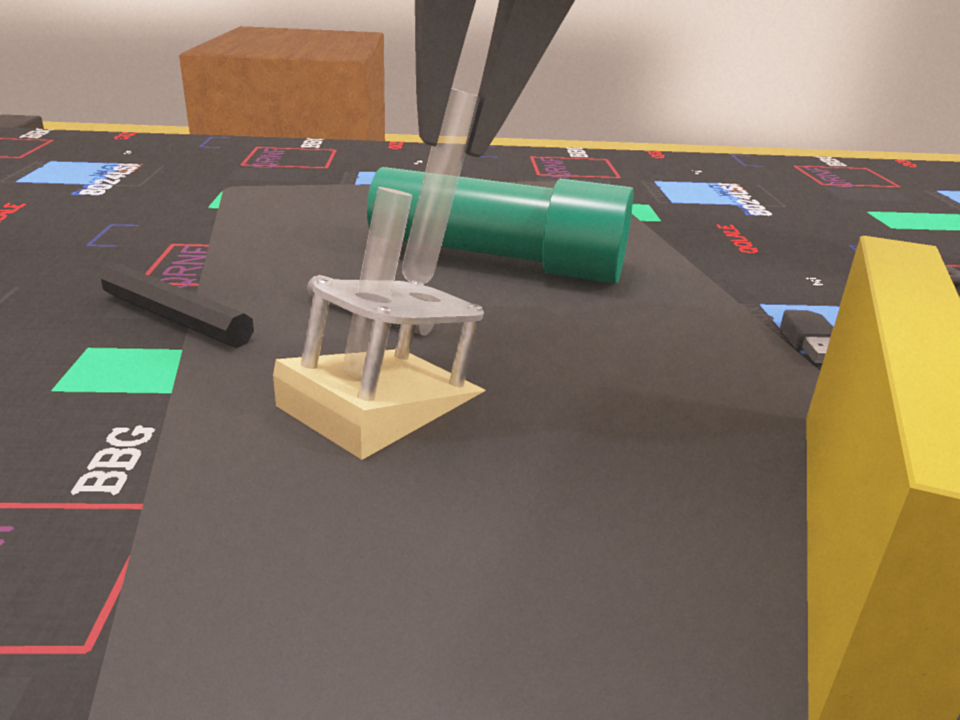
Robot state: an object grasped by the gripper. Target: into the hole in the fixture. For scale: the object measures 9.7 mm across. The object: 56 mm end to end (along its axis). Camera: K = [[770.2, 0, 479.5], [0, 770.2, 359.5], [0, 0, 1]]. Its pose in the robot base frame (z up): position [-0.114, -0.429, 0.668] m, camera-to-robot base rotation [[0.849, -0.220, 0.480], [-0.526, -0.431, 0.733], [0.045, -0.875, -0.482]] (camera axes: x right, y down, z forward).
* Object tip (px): x=414, y=283
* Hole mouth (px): x=425, y=297
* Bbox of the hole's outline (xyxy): [409, 292, 440, 302]
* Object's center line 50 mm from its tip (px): x=457, y=114
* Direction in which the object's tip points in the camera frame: [-0.27, 0.90, 0.34]
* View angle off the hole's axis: 78°
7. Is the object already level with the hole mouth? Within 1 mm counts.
No
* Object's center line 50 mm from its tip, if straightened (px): x=451, y=113
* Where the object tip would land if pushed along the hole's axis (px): x=410, y=300
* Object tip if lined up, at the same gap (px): x=428, y=281
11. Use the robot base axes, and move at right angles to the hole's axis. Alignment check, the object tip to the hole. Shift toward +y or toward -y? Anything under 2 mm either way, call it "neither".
+y
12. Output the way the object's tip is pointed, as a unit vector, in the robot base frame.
[-0.27, 0.00, -0.96]
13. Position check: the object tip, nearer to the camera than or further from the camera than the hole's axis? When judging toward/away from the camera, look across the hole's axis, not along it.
Nearer
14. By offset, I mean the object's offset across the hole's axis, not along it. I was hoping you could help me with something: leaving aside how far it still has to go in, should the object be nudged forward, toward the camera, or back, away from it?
back
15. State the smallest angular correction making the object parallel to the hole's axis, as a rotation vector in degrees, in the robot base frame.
[-5, 1, 1]
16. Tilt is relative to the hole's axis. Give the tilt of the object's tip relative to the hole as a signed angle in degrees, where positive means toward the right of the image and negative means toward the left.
-2°
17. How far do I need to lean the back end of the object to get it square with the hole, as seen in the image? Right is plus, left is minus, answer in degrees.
-2°
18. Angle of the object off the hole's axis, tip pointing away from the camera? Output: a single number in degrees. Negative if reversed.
4
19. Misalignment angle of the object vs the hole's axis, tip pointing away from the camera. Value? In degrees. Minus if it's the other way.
4
